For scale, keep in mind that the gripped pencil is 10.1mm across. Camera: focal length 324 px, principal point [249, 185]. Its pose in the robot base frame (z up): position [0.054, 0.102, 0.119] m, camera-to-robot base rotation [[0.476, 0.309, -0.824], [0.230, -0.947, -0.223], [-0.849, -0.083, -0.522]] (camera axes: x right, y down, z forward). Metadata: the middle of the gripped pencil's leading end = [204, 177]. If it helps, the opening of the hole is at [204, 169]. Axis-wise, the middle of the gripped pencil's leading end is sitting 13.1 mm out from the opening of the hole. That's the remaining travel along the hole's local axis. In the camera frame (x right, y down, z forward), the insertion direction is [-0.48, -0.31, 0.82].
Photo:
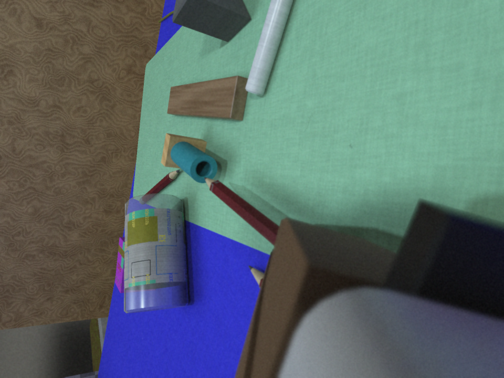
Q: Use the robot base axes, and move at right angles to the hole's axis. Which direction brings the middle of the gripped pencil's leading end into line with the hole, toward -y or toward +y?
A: +y
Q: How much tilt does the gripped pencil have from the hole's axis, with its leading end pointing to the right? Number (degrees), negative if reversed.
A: -0.4
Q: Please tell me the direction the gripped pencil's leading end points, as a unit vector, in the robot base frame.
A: [-1.00, 0.01, 0.01]
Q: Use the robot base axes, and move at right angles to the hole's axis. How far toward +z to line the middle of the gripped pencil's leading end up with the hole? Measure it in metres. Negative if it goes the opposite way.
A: -0.0039
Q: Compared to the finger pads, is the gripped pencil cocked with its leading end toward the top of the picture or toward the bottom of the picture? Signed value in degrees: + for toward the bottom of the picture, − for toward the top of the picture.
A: 0.5
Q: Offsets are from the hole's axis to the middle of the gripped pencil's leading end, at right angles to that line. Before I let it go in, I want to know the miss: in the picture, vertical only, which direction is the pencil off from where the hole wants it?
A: Down
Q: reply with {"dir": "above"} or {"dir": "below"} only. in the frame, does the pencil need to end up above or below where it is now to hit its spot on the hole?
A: {"dir": "above"}
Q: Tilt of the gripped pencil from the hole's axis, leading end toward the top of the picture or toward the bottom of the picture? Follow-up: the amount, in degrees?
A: 0.6° up
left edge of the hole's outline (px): [196, 170]
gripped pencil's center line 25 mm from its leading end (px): [218, 189]
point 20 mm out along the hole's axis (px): [214, 176]
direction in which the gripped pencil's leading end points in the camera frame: [-0.48, -0.32, 0.82]
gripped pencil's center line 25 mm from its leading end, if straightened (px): [218, 188]
